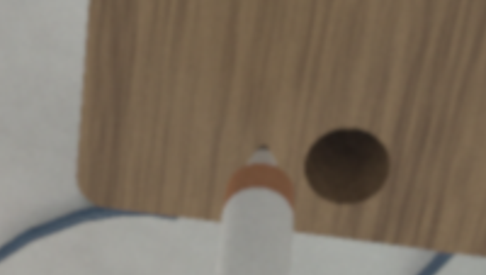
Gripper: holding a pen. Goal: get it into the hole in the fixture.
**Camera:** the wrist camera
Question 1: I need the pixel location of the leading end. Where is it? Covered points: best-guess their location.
(263, 147)
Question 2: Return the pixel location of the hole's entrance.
(347, 166)
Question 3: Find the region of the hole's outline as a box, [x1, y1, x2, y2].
[303, 127, 390, 204]
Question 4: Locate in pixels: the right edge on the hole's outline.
(390, 165)
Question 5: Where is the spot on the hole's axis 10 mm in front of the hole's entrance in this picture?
(349, 198)
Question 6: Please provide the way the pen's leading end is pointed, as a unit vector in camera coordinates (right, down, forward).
[0.05, -0.64, 0.77]
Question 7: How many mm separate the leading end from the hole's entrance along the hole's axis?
7 mm
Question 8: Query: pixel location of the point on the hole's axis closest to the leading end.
(348, 188)
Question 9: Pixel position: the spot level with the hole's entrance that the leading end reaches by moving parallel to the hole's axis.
(264, 126)
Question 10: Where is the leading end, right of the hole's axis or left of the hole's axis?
left
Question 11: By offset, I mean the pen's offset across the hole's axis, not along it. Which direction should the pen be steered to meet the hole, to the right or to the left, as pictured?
It should be steered to the right.
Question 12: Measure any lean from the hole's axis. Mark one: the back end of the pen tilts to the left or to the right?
left
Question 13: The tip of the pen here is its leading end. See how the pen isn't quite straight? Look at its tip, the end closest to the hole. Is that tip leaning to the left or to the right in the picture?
Right
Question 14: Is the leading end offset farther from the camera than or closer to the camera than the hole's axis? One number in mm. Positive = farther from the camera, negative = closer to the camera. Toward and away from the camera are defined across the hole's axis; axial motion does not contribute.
-7
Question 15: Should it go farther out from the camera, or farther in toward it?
Farther out from the camera, 7 mm.
